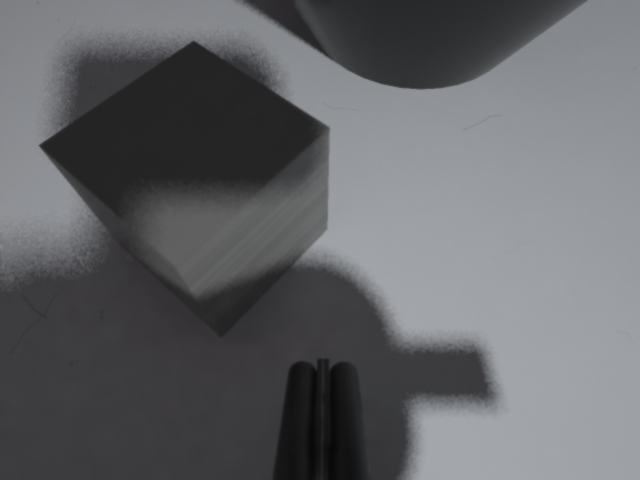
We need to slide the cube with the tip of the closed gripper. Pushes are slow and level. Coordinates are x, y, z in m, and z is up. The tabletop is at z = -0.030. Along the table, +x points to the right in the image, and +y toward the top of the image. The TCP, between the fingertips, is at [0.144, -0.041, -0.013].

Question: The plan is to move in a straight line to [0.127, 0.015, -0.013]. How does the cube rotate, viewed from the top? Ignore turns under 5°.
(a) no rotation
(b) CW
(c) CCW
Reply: c

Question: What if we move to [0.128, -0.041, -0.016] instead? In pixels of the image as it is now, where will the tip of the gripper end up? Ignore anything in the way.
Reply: [252, 380]

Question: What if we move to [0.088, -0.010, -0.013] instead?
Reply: [106, 257]

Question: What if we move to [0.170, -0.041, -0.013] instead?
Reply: [433, 377]

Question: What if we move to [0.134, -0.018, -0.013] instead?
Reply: [283, 286]
